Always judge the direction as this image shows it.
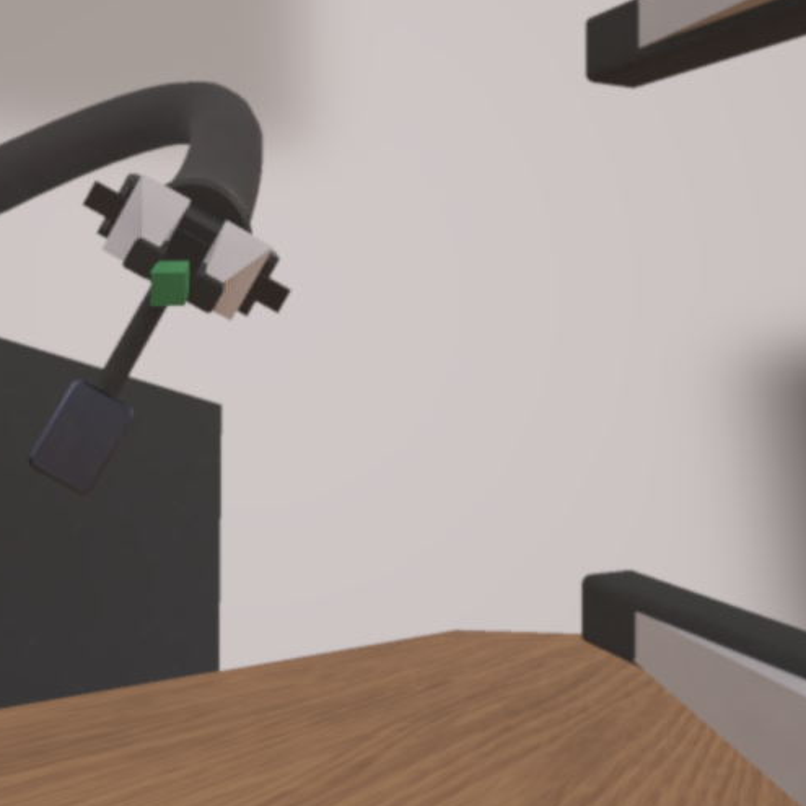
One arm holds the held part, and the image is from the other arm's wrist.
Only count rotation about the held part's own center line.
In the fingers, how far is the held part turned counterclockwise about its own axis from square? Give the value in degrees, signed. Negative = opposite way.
29
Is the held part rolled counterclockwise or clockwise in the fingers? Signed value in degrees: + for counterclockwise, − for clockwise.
29
